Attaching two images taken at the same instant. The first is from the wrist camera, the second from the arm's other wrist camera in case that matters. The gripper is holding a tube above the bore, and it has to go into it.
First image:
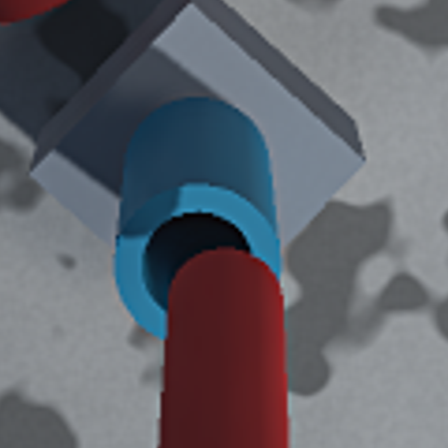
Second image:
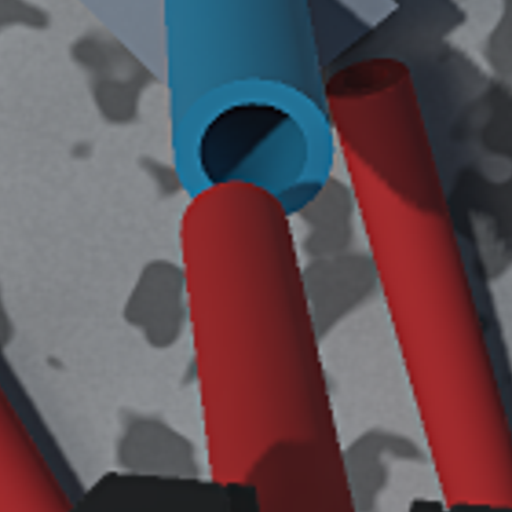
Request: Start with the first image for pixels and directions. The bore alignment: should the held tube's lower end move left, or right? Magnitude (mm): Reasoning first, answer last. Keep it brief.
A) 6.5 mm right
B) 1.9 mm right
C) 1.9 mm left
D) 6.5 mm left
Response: Tip at (225, 303), bore at (197, 266)
Gap along the axis ≈ 11.6 mm
Pushed straight in, it lands at (223, 255)
Its miss has a component of 26.4 px right
Scale that way ≈ 14.12 px/mm
Offset = 26.4 / 14.12 = 1.9 mm
Answer: C
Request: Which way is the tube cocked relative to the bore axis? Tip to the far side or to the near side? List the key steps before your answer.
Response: If it were straight, the tube would be seen about 17° from end-on
It's seen about 21° from end-on
Its rear end leans 21 - 17 = 4° to the far side, so its tip points to the near side
Answer: near side
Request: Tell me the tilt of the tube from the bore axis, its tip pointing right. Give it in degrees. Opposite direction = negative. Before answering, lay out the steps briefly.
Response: Tip at (225, 303)
20 mm back along its center line: (224, 425)
If it were straight, that would be at (229, 399)
The difference has a component of 5.7 px left
At about 16.81 px/mm, that's 5.7 / 16.81 = 0.3 mm
Its rear end leans asin(0.3 / 20) = 1° that way, so its tip points right
Answer: 1
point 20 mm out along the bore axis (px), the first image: (197, 352)
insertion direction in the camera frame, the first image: [0.00, -0.15, 0.99]
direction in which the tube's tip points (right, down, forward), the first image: [0.02, -0.23, 0.97]
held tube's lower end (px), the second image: (234, 232)
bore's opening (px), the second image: (253, 151)
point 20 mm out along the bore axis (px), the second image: (269, 282)
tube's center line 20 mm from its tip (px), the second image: (257, 358)
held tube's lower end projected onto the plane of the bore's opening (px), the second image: (227, 159)
